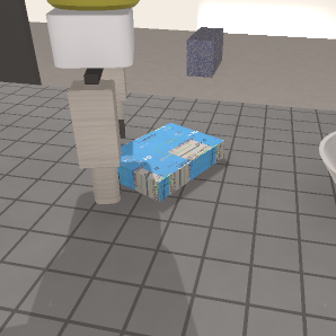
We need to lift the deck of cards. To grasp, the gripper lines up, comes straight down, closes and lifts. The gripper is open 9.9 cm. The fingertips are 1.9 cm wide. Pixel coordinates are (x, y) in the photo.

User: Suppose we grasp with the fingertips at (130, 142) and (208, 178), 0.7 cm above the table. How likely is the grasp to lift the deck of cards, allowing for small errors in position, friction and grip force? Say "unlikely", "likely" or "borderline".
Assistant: likely
